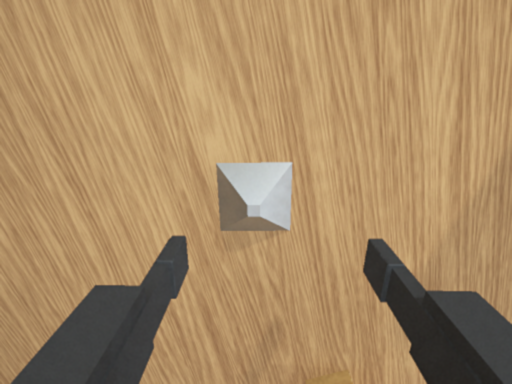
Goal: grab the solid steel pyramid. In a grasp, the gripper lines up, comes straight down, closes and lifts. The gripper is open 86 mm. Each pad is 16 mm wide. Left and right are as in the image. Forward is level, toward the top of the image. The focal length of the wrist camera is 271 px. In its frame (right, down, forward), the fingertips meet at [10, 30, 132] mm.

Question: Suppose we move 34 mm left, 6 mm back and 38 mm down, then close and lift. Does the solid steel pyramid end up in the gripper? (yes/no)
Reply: no

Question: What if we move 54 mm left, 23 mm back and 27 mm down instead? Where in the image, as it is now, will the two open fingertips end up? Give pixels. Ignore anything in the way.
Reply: [113, 260] and [254, 262]

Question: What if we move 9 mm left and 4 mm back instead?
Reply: [169, 258] and [345, 261]

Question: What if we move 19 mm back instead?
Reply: [191, 285] and [359, 288]
